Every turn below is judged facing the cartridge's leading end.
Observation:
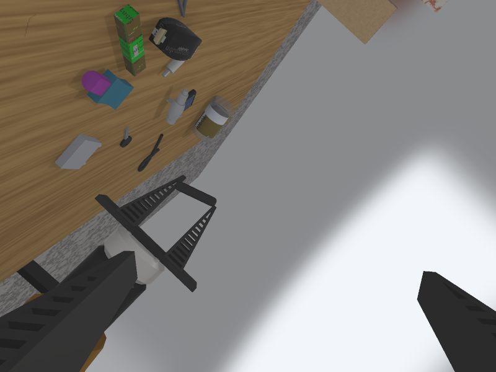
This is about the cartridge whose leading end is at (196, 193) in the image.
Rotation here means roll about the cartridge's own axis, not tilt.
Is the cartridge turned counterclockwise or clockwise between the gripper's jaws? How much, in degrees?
counterclockwise, 19.1 degrees
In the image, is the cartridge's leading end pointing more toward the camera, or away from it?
toward
